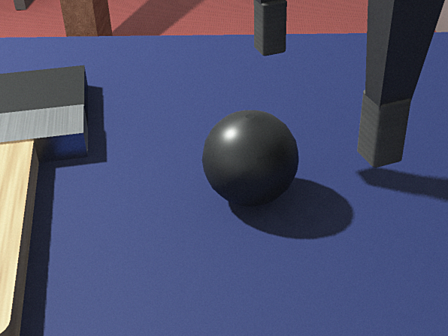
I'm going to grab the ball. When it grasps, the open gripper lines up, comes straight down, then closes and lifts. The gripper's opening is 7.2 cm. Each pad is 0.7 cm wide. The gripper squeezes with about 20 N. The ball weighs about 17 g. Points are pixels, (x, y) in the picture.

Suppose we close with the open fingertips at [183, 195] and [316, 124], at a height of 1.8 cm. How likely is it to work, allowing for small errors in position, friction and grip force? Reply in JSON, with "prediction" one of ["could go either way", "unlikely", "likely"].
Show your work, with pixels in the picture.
Way in: clear.
The fingers overlap it by 2.0 cm from their tips.
Width at the pads: 3.7 cm
Once gripped, the pads press on it head-on.
Weight: about 17 g
Center of mass: [250, 158], 0.0 cm horizontally from the middle of where it's gripped
The pads can hold that.
Answer: {"prediction": "likely"}
